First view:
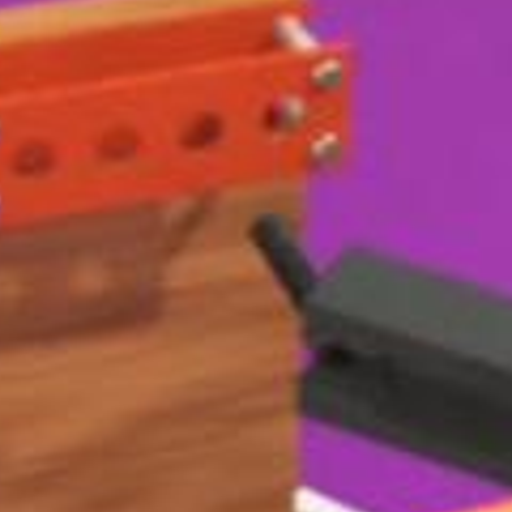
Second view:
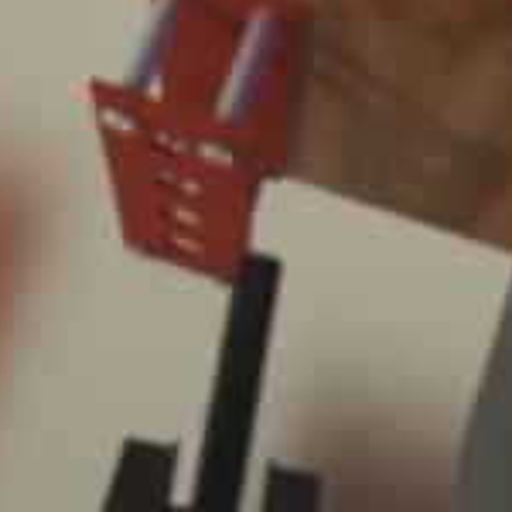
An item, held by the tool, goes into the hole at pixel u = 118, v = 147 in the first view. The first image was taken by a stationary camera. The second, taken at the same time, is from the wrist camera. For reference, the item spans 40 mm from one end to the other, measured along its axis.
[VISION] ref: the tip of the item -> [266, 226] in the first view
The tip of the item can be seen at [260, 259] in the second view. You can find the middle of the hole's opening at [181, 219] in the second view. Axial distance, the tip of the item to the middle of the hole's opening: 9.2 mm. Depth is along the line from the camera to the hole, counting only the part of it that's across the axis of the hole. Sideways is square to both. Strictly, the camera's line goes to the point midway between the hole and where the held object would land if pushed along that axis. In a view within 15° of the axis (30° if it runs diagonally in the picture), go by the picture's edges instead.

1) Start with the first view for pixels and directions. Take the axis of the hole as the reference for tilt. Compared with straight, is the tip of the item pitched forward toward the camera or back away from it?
The tip is pitched forward toward the camera.

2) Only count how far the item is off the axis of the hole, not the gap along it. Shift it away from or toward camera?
Toward

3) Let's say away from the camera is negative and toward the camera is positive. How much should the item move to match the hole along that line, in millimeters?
+30.3 mm

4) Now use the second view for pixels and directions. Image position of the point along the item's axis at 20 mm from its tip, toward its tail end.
[233, 408]

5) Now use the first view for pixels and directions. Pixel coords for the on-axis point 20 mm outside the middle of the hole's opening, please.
[153, 193]

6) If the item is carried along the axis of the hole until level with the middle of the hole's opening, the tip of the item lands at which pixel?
[250, 205]

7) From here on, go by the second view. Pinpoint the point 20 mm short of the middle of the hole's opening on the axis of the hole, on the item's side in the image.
[136, 337]

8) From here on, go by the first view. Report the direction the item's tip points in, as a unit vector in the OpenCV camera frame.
[-0.33, -0.57, 0.75]

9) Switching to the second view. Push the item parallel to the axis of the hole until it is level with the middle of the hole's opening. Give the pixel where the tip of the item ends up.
[279, 200]

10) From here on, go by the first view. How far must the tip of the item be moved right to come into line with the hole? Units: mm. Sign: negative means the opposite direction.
-13.5

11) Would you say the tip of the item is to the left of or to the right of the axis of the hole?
Right
